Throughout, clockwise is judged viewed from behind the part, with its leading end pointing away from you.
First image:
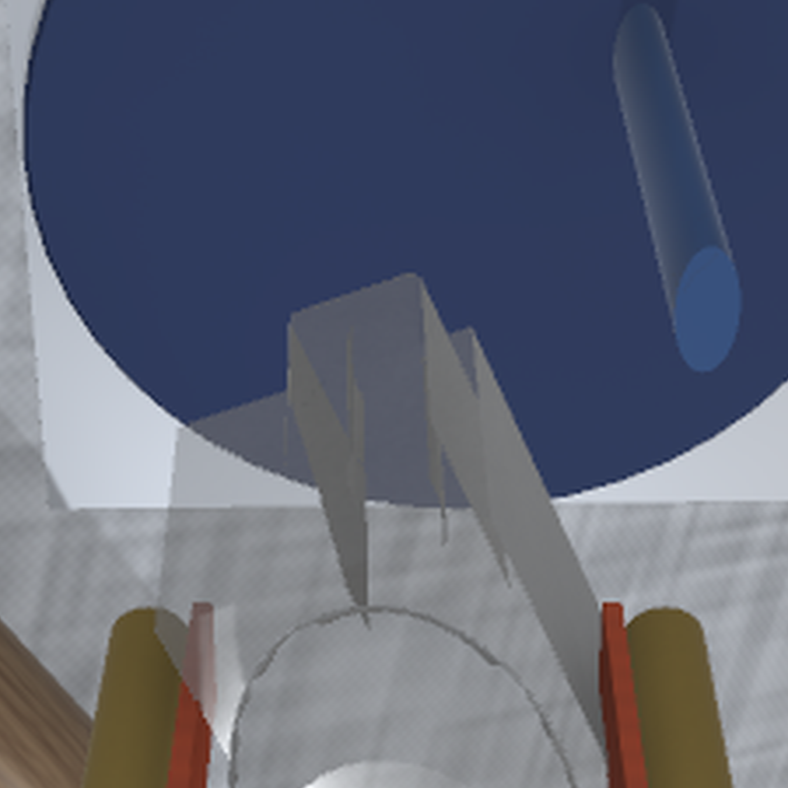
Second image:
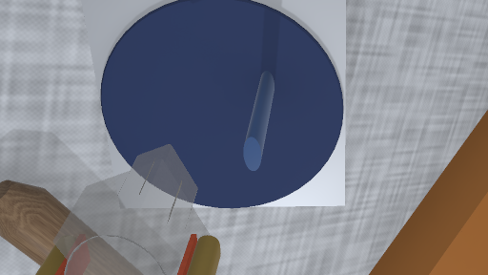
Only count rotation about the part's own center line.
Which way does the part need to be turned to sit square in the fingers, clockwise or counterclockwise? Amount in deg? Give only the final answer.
clockwise, 21 degrees
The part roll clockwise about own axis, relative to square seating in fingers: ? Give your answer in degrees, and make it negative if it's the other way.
-21
